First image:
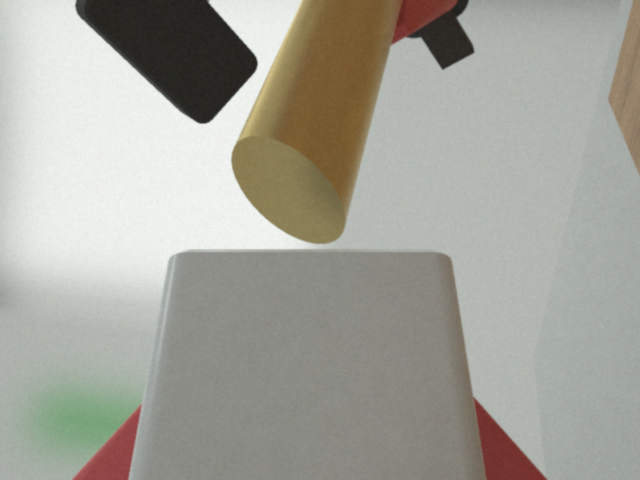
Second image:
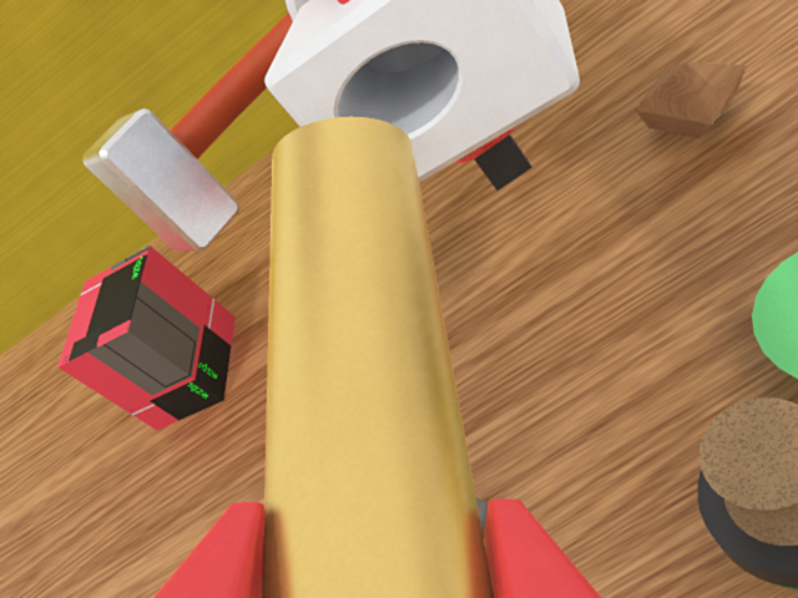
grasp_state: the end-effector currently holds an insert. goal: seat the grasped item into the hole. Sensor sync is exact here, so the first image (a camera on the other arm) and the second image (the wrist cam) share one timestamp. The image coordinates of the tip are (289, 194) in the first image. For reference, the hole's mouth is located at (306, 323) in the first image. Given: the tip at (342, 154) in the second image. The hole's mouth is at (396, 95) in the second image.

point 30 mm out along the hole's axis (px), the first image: (308, 191)
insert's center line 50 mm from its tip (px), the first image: (341, 45)
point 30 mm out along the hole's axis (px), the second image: (383, 166)
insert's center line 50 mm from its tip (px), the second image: (358, 351)
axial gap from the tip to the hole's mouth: 21.6 mm
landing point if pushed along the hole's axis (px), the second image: (356, 105)
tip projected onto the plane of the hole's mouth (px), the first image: (285, 295)

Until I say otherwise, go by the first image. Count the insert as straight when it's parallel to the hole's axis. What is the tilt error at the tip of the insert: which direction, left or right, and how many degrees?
Left, 12.2°

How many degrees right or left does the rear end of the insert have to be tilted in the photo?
12.2° left.

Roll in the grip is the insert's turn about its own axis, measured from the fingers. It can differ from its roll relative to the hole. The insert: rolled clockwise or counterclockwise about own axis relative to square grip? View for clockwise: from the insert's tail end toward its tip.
counterclockwise

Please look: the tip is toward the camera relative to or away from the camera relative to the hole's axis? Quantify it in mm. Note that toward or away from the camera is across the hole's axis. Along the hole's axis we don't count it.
toward, 8.5 mm

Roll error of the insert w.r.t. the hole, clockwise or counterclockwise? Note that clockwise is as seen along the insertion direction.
clockwise

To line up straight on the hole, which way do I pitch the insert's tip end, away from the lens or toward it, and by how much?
Away from the lens, 3.3°

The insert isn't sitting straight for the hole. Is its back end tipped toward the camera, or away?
Away

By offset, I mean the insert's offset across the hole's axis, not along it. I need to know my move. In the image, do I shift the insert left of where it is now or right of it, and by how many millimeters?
Right of it, 3.5 mm

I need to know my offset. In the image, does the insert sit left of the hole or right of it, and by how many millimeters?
Left of it, 3.5 mm

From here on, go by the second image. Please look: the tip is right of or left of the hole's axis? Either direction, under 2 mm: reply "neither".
left

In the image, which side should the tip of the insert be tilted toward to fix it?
Right
